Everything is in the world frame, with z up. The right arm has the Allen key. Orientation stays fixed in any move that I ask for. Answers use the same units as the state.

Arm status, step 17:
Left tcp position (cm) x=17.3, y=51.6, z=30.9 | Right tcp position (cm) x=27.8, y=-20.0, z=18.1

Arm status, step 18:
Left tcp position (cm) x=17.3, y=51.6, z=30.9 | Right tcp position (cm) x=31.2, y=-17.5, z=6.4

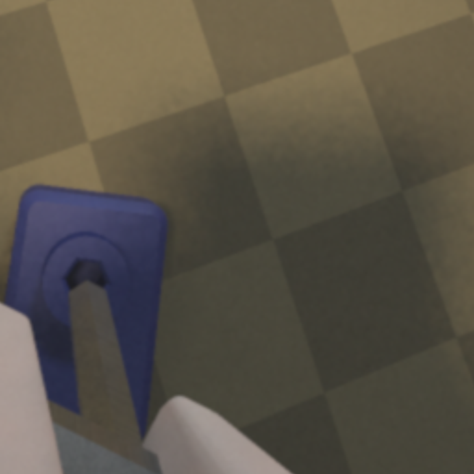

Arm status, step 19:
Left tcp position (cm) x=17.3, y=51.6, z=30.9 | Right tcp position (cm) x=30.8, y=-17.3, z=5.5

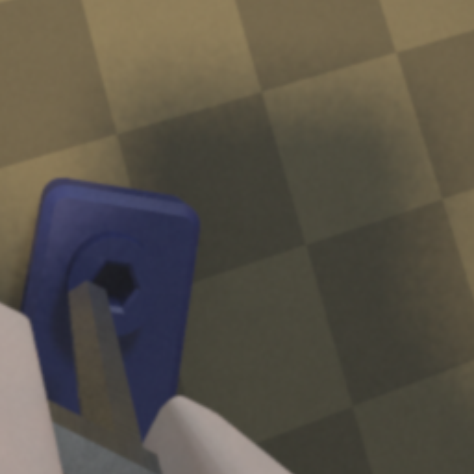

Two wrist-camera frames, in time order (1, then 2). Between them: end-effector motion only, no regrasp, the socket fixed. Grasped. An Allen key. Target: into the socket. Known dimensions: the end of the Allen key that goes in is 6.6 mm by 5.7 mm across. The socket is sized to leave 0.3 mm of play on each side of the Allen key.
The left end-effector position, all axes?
x=17.3, y=51.6, z=30.9
